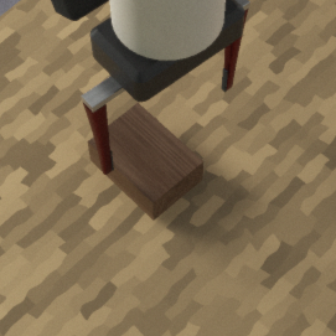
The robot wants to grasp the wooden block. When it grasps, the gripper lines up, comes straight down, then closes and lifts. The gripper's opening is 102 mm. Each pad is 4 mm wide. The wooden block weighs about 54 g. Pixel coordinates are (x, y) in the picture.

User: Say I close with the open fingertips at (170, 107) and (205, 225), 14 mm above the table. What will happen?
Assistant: It slips out as the fingers close.
